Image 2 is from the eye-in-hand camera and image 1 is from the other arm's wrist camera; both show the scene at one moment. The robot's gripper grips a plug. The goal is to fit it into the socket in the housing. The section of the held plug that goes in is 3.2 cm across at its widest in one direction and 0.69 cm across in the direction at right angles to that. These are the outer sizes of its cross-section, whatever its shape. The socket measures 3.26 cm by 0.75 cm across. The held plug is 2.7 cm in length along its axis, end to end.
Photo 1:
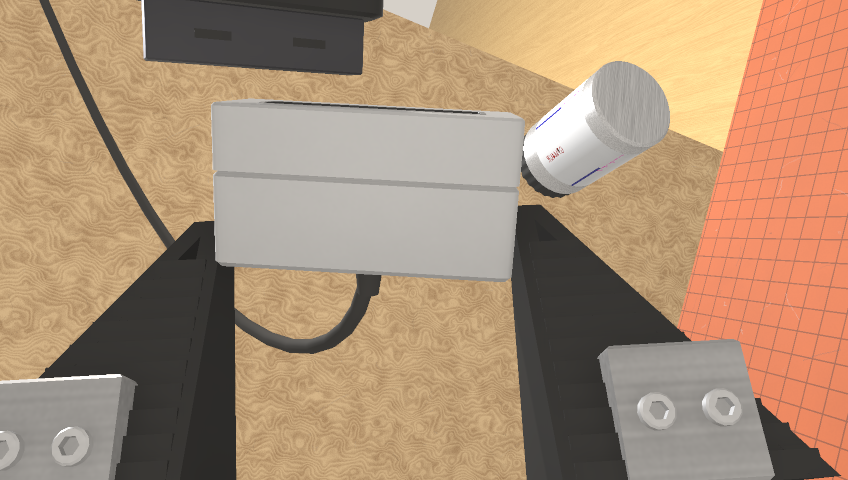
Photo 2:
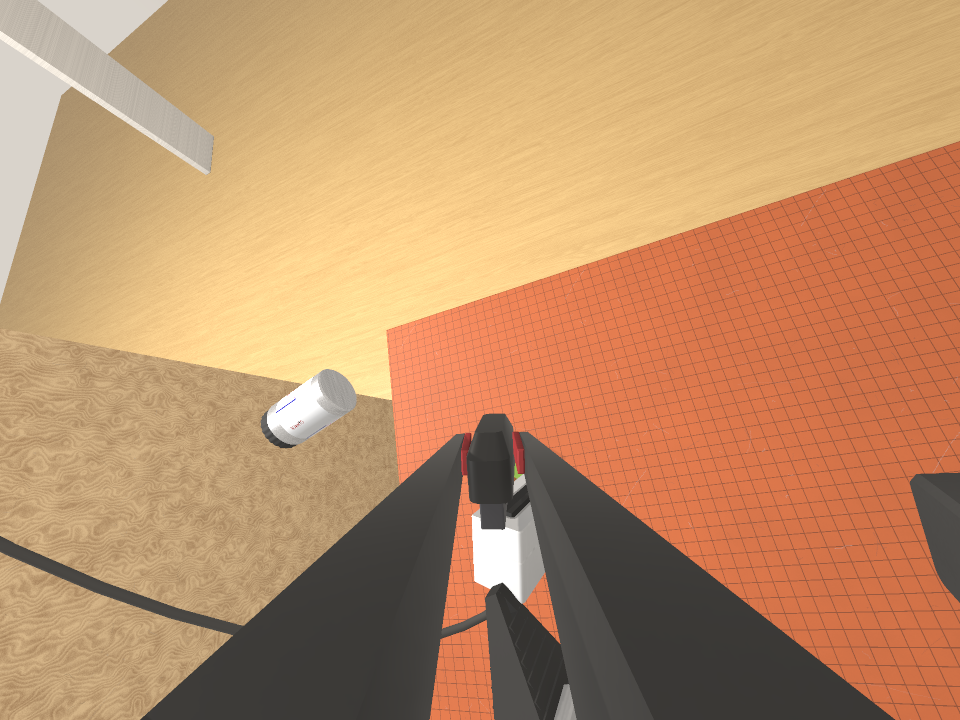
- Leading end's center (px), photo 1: (258, 68)
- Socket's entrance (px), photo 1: (373, 107)
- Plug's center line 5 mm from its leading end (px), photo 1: (257, 34)
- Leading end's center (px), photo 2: (497, 502)
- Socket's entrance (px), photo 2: (525, 494)
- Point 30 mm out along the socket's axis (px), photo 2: (523, 416)
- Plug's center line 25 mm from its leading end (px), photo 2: (492, 428)
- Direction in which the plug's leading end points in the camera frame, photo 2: [0.07, 1.00, 0.05]
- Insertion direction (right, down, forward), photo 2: [0.04, 1.00, 0.08]
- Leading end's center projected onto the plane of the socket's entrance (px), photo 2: (497, 516)
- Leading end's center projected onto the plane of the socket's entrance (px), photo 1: (258, 101)
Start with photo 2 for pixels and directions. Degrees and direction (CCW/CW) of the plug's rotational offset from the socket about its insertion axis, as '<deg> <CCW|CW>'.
28 CCW
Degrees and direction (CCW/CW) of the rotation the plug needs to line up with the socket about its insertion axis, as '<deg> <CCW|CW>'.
28 CW
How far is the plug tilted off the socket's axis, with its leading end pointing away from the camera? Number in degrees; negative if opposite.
-1
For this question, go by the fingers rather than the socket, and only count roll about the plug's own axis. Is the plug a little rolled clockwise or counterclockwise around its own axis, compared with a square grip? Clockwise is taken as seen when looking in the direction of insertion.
Clockwise
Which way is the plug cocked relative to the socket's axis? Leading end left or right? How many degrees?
Right, 2°
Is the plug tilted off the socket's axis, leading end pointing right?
Yes
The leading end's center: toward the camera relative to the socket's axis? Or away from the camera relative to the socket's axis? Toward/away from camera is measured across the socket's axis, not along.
Toward
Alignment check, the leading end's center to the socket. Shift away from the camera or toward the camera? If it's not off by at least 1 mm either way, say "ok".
Away
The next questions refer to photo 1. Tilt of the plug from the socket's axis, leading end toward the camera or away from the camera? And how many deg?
Toward, 2°
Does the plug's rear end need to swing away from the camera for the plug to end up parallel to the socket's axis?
No
